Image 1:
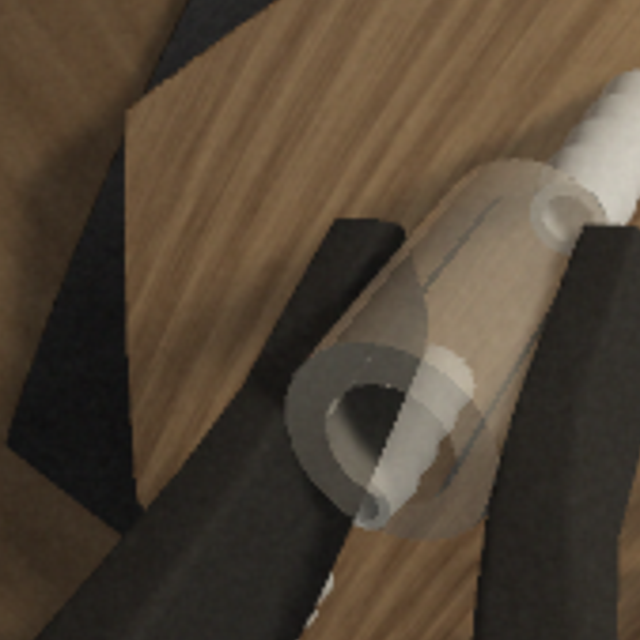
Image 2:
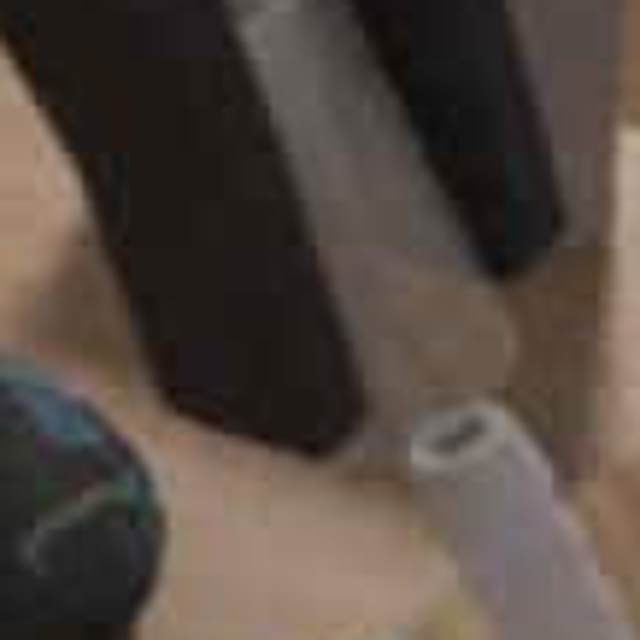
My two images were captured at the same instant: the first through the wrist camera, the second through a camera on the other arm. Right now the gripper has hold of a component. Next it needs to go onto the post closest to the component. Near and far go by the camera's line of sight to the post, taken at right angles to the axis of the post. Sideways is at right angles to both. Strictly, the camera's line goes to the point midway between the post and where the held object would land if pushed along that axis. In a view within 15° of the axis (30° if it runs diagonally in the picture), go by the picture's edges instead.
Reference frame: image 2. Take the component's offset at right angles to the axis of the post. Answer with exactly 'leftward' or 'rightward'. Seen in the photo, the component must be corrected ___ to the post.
rightward
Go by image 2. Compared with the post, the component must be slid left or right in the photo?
Right
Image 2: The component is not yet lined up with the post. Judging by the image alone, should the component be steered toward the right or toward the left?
Toward the right
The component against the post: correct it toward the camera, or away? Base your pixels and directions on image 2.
away
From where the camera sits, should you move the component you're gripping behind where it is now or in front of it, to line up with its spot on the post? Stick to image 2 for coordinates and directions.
Behind
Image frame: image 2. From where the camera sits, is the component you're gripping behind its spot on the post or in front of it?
In front
